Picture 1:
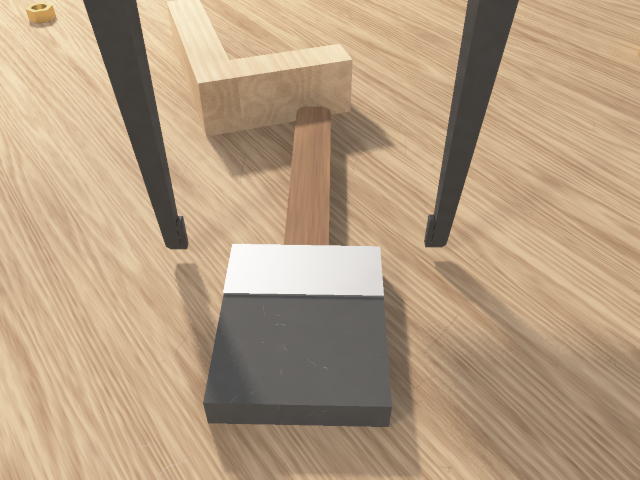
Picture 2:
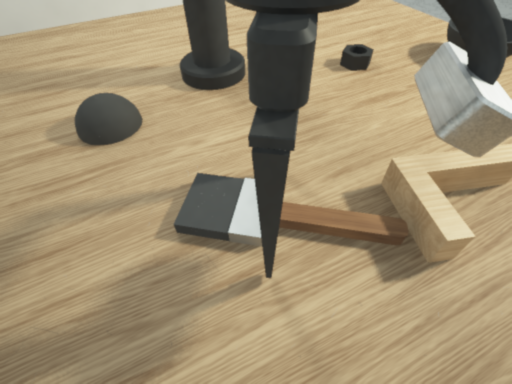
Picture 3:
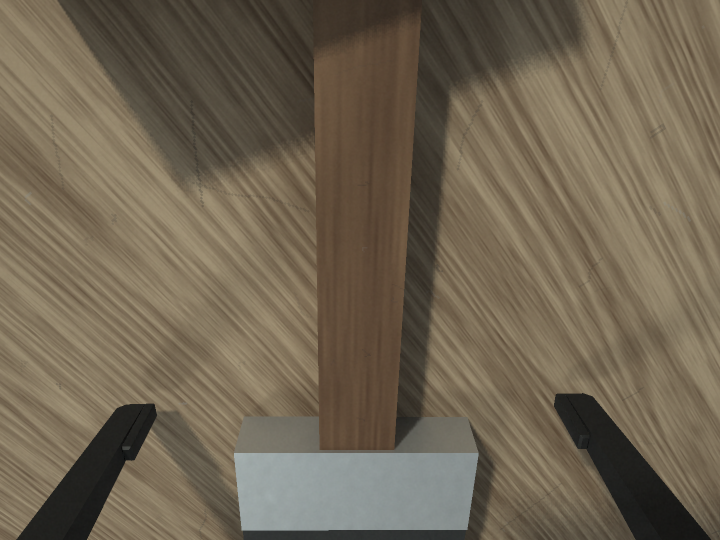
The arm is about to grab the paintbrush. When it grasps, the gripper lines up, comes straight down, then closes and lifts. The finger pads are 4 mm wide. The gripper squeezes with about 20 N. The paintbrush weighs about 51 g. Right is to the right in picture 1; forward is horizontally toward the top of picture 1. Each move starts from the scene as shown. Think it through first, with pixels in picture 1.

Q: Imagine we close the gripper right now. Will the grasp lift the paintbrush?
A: Open fingertips: [188, 246] and [424, 244]
Their height above the table: 5 mm
Way in: clear.
The fingers overlap it by 7 mm from their tips.
Width at the pads: 17 mm
Once gripped, the pads press on it head-on.
Weight: about 51 g
Center of mass: [306, 263], 12 mm horizontally from the middle of where it's gripped
The pads can hold that.
Answer: Yes.

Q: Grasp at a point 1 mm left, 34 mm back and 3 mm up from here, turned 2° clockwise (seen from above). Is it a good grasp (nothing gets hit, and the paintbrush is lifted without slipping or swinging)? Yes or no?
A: Open fingertips: [170, 301] and [435, 305]
Their height above the table: 8 mm
Way in: clear.
The fingers overlap it by 5 mm from their tips.
Width at the pads: 58 mm
Once gripped, the pads press on it head-on.
Weight: about 51 g
Center of mass: [306, 263], 22 mm horizontally from the middle of where it's gripped
The pads can hold that.
Answer: Yes

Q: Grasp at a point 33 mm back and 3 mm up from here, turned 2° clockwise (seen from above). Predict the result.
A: Open fingertips: [174, 299] and [438, 303]
Their height above the table: 8 mm
Way in: clear.
The fingers overlap it by 5 mm from their tips.
Width at the pads: 57 mm
Once gripped, the pads press on it head-on.
Weight: about 51 g
Center of mass: [306, 263], 22 mm horizontally from the middle of where it's gripped
The pads can hold that.
Answer: It's held firmly, and lifts cleanly.

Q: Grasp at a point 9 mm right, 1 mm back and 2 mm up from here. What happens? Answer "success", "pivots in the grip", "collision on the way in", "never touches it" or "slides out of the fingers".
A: Open fingertips: [207, 245] and [446, 243]
Their height above the table: 7 mm
Way in: clear.
The fingers overlap it by 5 mm from their tips.
Width at the pads: 18 mm
Once gripped, the pads press on it about 5° from head-on.
Weight: about 51 g
Center of mass: [306, 263], 10 mm horizontally from the middle of where it's gripped
The pads can hold that.
Answer: success

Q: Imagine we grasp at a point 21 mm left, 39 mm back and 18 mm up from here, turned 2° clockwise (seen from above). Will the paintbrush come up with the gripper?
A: Open fingertips: [103, 284] and [385, 288]
Their height above the table: 23 mm
Way in: clear.
Between the pads: nothing. They close 11 mm short of it.
Answer: No
